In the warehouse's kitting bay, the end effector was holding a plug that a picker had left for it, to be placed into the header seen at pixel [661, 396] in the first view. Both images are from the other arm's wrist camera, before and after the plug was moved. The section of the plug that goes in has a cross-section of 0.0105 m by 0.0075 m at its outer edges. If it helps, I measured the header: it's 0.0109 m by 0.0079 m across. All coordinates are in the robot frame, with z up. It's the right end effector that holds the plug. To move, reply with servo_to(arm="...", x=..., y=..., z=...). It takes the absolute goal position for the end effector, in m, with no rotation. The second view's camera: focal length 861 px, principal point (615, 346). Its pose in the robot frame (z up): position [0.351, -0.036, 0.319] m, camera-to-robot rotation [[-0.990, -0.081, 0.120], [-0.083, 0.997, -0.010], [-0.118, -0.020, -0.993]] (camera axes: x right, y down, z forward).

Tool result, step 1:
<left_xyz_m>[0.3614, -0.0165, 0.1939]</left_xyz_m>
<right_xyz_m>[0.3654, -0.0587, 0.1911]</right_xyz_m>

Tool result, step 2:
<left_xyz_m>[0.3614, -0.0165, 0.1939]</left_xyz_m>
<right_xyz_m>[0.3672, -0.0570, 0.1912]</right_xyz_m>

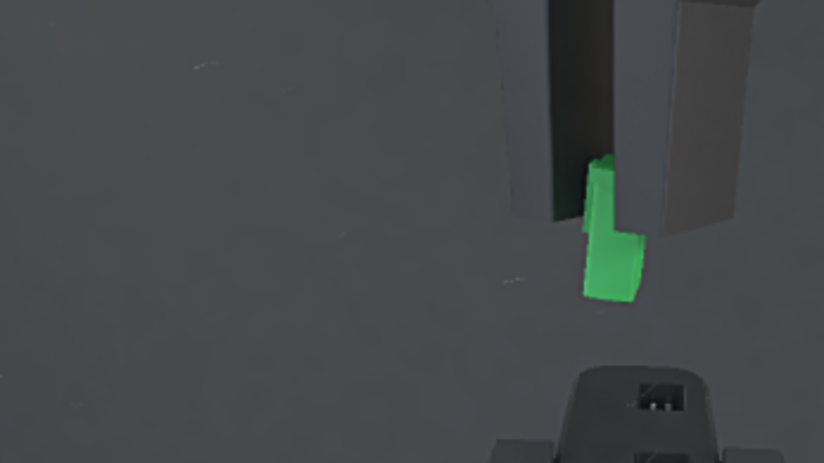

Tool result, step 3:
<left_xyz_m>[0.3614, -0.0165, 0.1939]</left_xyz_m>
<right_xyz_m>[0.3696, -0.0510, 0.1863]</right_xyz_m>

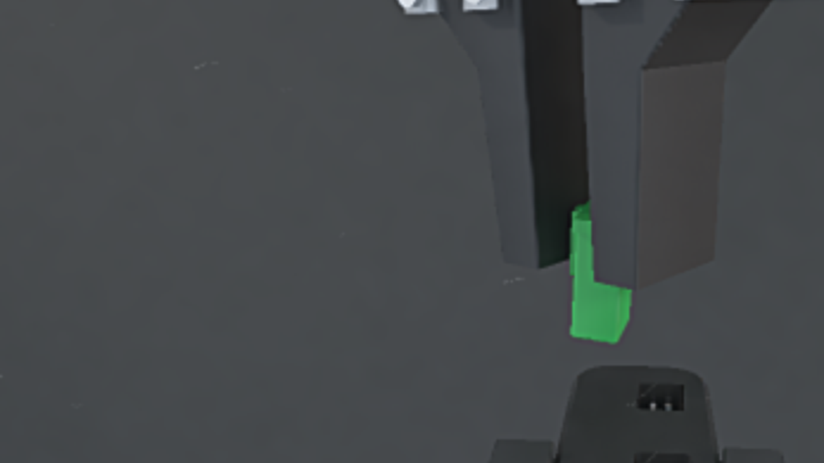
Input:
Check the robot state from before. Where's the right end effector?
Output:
[0.3696, -0.0510, 0.1863]

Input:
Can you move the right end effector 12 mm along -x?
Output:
servo_to(arm="right", x=0.3576, y=-0.0510, z=0.1863)
